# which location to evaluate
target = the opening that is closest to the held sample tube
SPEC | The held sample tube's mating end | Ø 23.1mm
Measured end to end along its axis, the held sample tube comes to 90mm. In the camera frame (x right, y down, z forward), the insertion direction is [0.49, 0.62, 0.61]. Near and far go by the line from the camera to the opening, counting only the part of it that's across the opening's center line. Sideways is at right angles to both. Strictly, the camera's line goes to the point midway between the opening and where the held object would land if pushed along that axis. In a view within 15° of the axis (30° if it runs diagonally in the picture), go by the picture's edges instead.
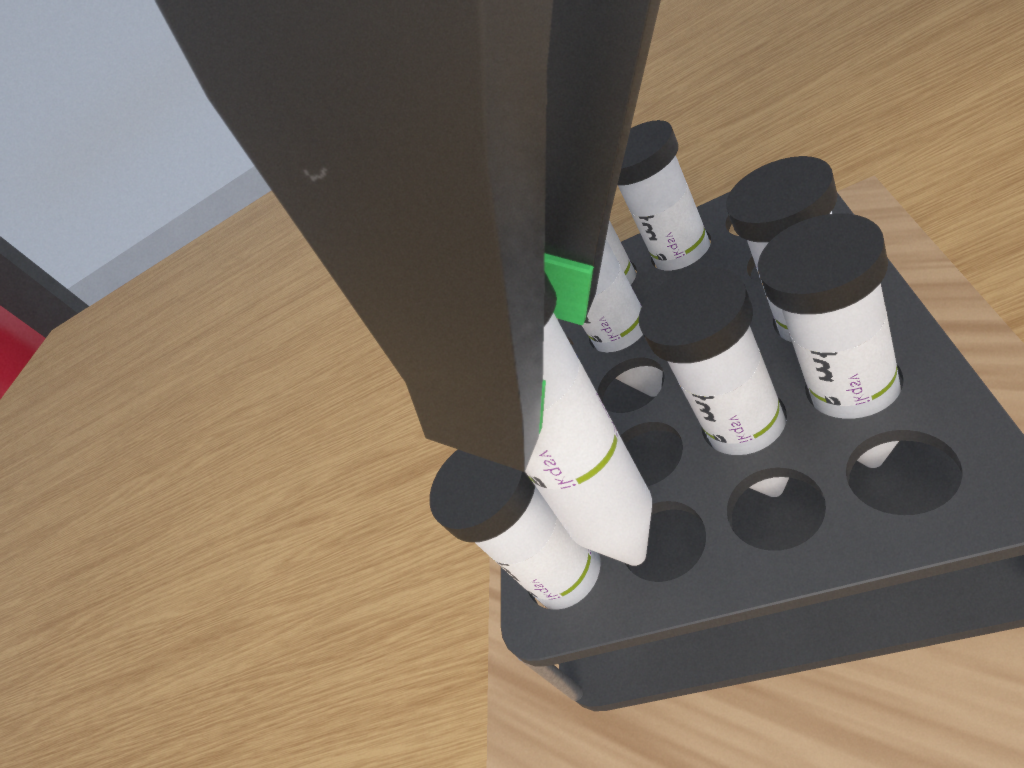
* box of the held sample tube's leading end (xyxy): [625, 547, 646, 565]
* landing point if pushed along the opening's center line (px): [647, 570]
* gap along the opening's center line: 8.6 mm
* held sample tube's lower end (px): [635, 556]
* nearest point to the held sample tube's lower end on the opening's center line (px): [651, 525]
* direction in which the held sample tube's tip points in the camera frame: [0.45, 0.70, 0.55]
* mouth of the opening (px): [661, 539]
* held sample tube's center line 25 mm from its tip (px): [601, 500]
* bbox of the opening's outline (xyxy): [620, 501, 705, 581]

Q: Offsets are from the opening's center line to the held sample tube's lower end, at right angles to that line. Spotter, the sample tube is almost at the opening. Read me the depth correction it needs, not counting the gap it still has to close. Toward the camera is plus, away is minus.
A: -4.9 mm

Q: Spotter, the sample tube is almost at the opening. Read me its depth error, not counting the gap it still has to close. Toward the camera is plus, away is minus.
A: +4.9 mm

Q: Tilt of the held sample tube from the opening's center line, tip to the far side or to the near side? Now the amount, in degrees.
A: near side, 4°

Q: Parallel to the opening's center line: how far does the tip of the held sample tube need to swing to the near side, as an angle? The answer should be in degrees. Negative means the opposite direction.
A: -4

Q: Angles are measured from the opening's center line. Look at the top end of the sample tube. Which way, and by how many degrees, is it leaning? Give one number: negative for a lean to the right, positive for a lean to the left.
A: -5°
